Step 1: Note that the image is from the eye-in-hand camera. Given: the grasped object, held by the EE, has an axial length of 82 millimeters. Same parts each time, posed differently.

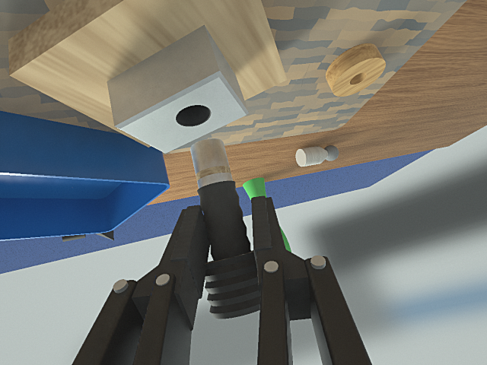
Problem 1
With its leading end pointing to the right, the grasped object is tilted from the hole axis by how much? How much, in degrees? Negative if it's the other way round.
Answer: +3

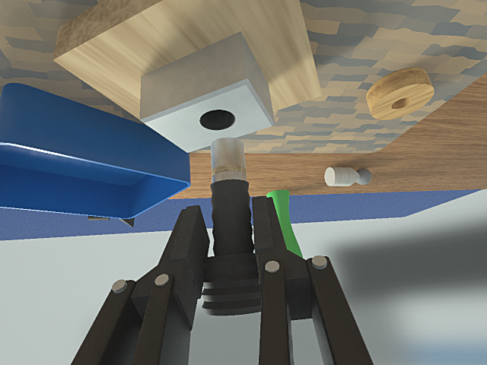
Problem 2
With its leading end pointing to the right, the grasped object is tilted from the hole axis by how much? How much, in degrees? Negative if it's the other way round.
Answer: +2

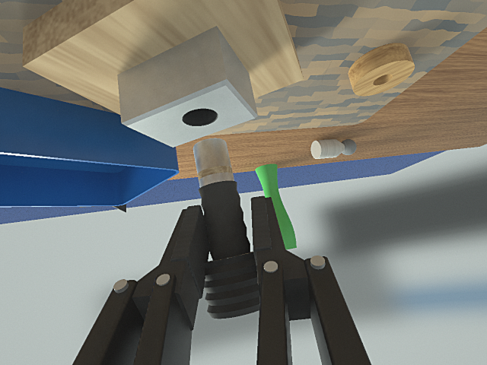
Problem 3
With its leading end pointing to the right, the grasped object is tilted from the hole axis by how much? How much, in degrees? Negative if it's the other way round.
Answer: -2

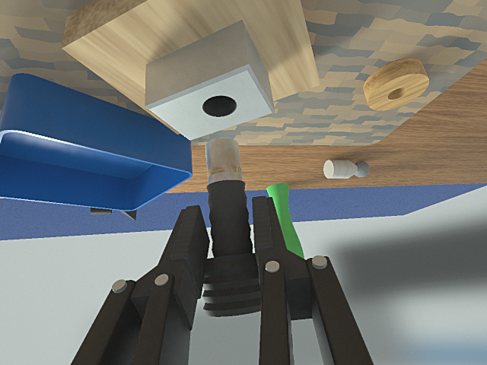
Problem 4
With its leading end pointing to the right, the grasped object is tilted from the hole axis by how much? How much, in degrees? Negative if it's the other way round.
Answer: 0

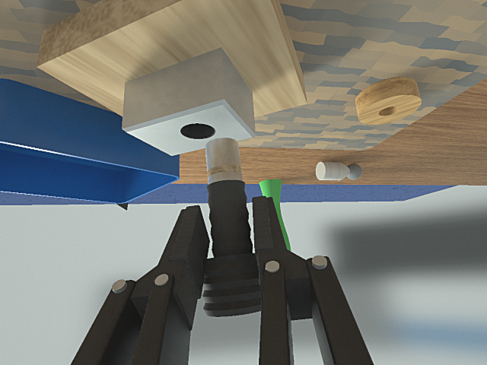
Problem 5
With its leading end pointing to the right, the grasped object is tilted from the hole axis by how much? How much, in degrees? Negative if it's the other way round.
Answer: -3

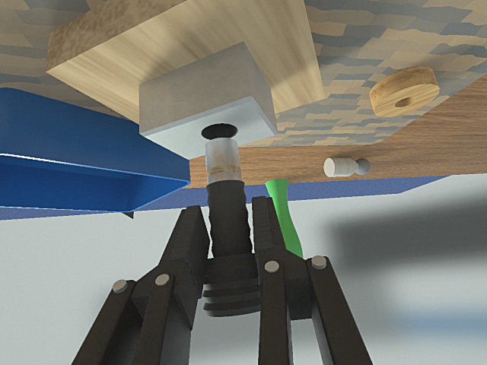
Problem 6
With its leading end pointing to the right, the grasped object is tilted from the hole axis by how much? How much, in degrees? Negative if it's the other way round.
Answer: 0
